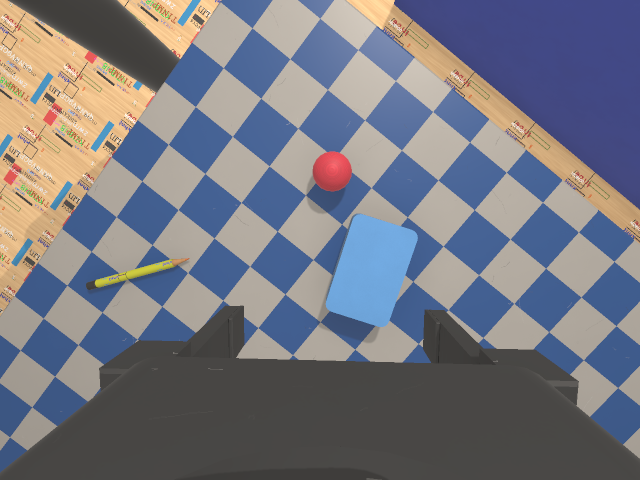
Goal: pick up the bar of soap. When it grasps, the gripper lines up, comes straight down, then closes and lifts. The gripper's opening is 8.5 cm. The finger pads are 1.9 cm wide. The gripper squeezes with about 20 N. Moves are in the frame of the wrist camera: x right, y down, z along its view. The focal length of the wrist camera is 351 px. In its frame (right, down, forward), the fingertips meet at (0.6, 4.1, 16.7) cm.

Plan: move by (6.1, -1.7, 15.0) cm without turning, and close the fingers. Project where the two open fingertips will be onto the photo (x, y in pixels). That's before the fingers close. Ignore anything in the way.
(347, 266) and (442, 267)

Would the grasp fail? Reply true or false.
true

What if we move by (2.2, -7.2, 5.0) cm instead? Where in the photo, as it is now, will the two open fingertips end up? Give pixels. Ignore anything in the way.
(296, 189) and (434, 190)

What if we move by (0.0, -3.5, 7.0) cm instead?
(266, 248) and (392, 250)

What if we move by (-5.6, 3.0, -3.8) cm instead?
(72, 430) and (300, 438)

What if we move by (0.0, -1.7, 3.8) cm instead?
(258, 281) and (404, 283)

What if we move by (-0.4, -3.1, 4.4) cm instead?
(252, 255) and (394, 257)

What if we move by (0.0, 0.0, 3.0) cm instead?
(255, 312) and (407, 315)

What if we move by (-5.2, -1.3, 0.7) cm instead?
(142, 295) and (312, 298)

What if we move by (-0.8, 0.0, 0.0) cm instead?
(227, 325) and (406, 329)
